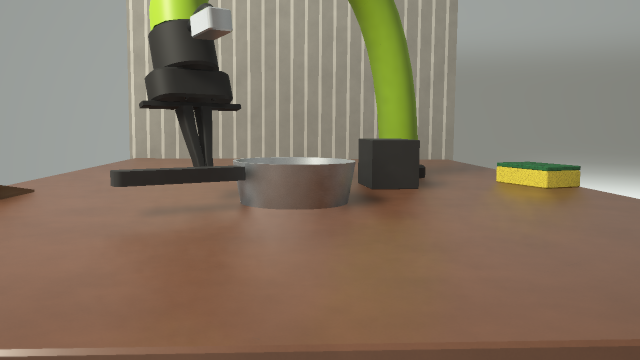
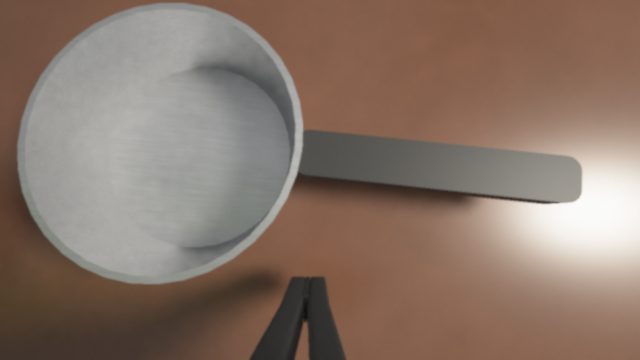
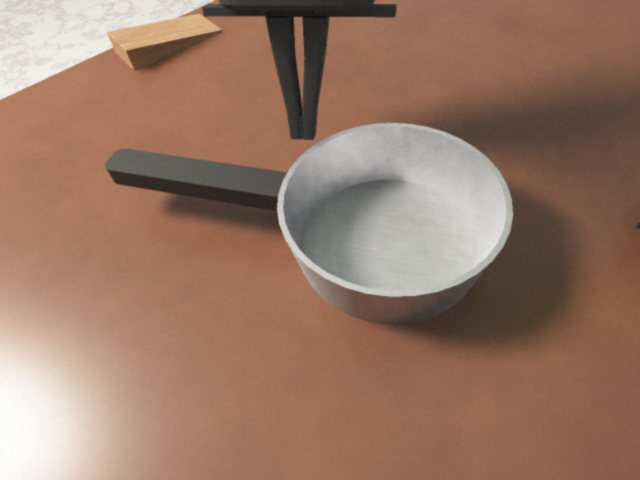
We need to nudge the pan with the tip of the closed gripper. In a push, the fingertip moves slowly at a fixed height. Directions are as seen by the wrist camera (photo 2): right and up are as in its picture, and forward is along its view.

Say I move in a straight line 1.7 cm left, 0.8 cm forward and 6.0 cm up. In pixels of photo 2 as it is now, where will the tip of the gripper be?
(277, 169)

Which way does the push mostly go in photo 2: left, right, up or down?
up

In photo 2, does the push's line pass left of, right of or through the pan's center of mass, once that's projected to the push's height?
Right of it

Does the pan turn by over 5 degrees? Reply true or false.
true

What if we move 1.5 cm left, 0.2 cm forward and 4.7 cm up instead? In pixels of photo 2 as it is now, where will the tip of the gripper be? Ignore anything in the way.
(278, 194)

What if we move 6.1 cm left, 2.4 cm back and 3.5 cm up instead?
(160, 226)

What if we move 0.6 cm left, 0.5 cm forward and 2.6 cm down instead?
(297, 334)
